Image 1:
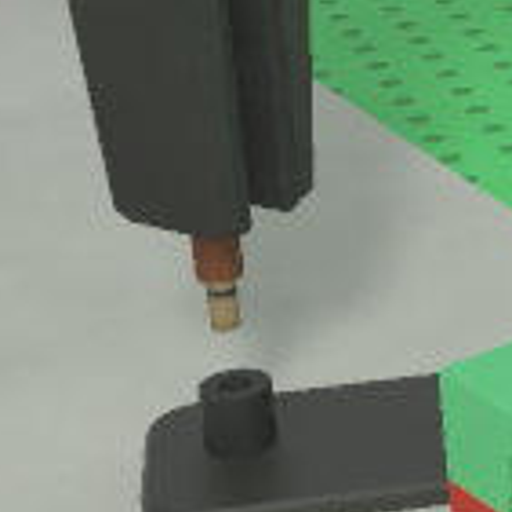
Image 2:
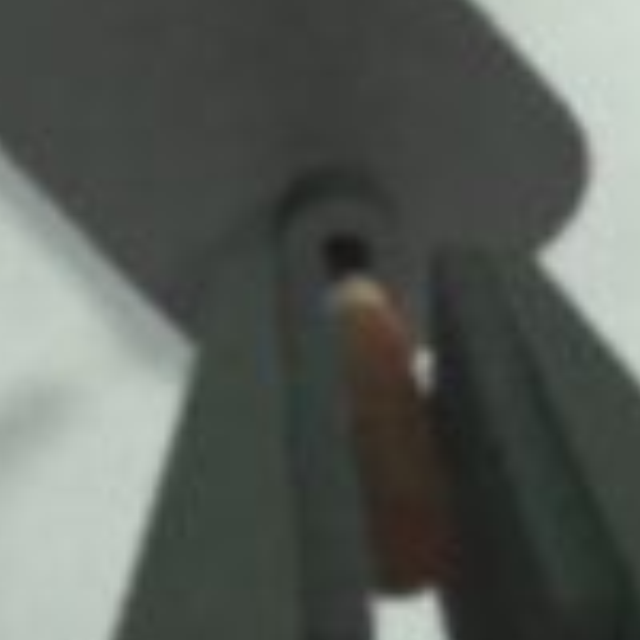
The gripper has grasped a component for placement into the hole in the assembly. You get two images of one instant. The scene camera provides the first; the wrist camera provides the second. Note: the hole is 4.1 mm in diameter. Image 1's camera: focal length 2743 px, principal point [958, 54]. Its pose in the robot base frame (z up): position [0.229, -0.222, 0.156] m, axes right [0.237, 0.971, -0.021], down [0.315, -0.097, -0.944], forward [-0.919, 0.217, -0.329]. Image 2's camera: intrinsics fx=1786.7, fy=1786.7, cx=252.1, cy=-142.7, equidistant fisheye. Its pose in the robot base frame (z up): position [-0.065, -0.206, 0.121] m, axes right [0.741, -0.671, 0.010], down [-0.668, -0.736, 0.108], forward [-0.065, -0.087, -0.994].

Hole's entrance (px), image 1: [234, 384]
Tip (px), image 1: [226, 326]
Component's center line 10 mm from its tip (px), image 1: [216, 249]
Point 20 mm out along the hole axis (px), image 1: [216, 231]
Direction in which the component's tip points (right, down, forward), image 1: [0.02, 0.94, 0.33]
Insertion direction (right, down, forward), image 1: [0.02, 0.94, 0.33]
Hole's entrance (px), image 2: [342, 262]
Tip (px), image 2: [353, 305]
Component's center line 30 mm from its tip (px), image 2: [396, 535]
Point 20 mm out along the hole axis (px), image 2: [364, 383]
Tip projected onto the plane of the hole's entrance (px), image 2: [346, 263]
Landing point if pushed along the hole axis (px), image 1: [232, 384]
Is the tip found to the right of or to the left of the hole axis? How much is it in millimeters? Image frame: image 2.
Right, 0.2 mm
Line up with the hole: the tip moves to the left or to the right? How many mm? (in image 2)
Left, 0.2 mm
